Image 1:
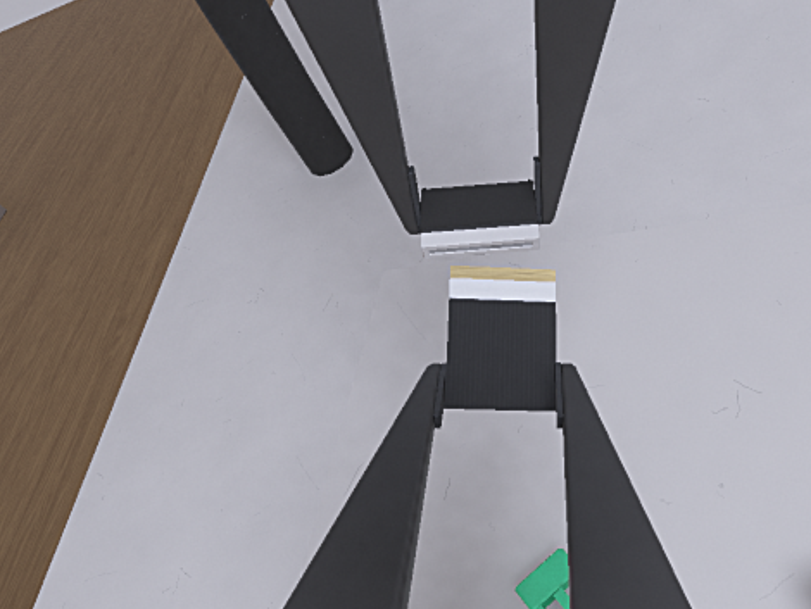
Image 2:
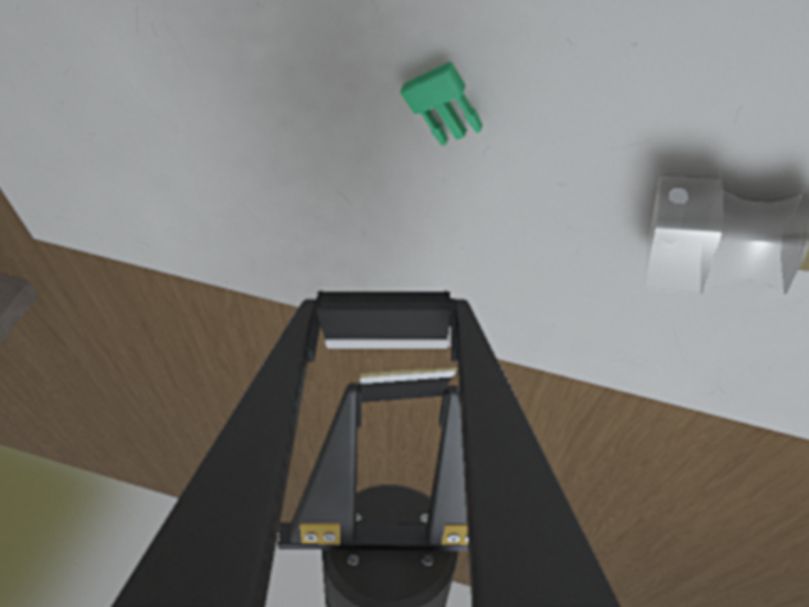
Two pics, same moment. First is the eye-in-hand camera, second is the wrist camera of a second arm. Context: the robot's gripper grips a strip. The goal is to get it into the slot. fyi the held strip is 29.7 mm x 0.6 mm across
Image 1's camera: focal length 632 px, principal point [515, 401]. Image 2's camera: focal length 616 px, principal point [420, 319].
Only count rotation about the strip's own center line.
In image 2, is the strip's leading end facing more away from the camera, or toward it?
Toward

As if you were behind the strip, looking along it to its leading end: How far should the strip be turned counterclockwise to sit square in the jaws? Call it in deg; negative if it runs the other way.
6

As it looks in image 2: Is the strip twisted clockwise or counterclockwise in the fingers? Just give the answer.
Counterclockwise

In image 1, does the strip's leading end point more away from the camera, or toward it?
Away

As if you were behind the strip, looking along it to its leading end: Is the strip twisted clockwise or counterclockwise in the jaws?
Clockwise

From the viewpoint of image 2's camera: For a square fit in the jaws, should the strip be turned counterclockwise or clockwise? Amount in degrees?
Clockwise, 6°
